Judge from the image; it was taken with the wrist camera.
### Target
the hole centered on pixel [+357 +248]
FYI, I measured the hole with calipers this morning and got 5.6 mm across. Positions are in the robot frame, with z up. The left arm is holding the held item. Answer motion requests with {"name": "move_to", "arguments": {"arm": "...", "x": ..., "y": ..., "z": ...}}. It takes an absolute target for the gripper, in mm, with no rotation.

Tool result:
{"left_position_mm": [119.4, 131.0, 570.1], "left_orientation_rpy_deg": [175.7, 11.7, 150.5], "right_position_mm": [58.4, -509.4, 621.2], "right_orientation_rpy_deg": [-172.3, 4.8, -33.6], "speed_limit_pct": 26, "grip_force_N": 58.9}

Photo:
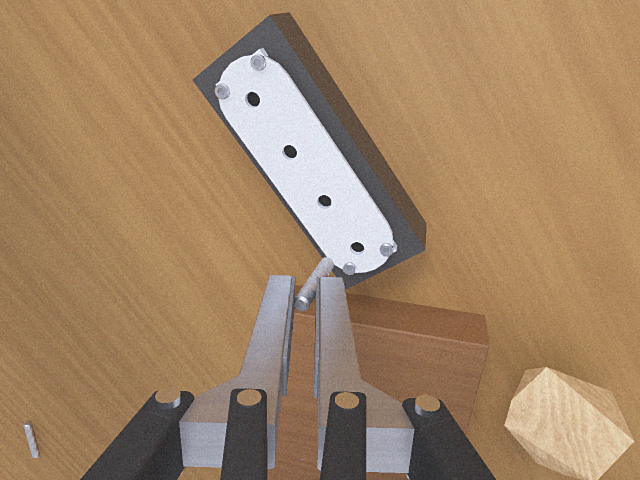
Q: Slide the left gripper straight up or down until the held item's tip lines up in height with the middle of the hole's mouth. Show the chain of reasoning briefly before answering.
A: Now at [119.4, 131.0, 570.1]
Move by [0.0, 0.0, -21.5]
x: 119.4 + 0.0 = 119.4
y: 131.0 + 0.0 = 131.0
z: 570.1 - 21.5 = 548.6
Answer: {"name": "move_to", "arguments": {"arm": "left", "x": 119.4, "y": 131.0, "z": 548.6}}
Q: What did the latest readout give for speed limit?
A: 26%
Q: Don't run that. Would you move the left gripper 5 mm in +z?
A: {"name": "move_to", "arguments": {"arm": "left", "x": 119.4, "y": 131.0, "z": 575.1}}
